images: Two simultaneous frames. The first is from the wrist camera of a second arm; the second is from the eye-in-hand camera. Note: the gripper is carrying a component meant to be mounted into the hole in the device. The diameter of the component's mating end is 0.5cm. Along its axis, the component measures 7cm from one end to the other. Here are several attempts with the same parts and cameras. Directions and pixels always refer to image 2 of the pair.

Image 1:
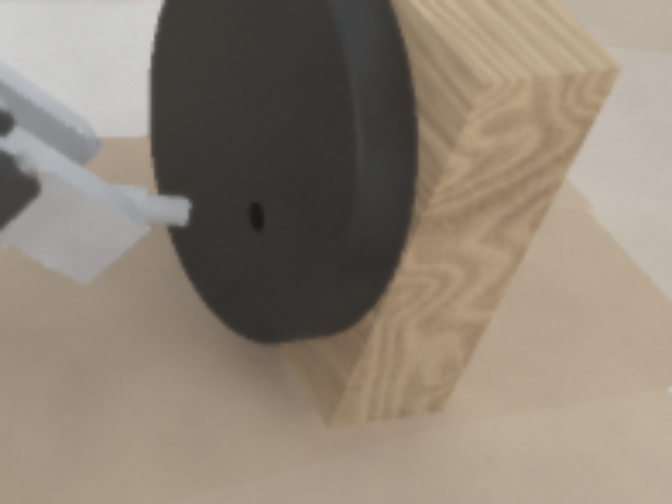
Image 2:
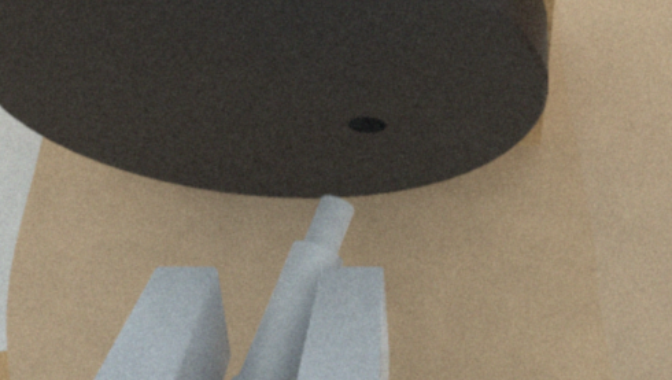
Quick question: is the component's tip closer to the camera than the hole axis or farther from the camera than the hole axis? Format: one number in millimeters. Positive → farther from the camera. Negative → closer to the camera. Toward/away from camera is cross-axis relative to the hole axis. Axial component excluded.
1
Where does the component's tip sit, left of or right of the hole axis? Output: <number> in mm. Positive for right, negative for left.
-4
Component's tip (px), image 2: [338, 203]
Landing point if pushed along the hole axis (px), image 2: [341, 126]

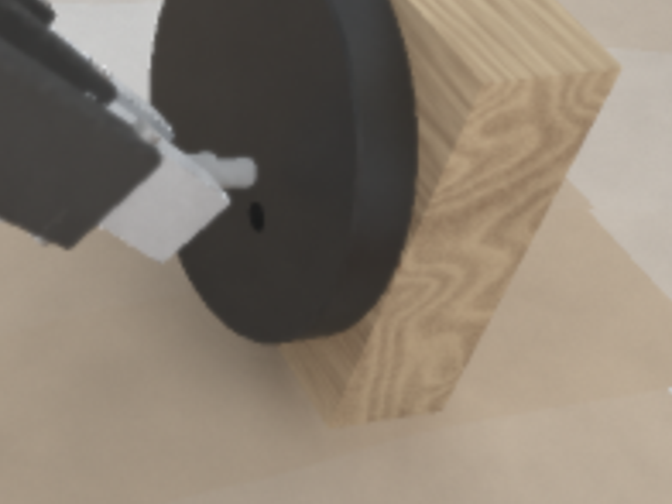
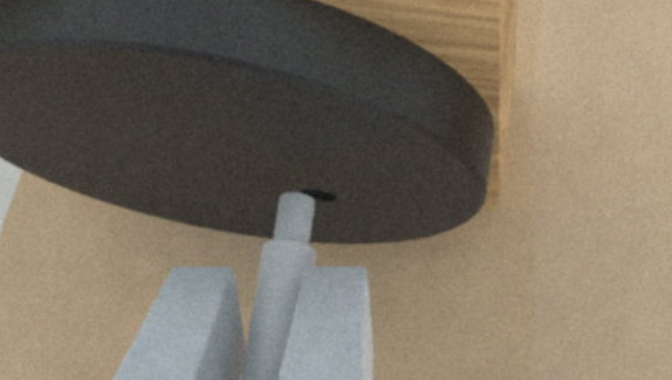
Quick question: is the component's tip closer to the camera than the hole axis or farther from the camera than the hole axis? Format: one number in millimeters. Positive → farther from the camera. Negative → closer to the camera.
-10
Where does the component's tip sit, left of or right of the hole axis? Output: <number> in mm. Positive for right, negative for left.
-3
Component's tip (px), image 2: [297, 199]
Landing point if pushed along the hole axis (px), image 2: [302, 171]
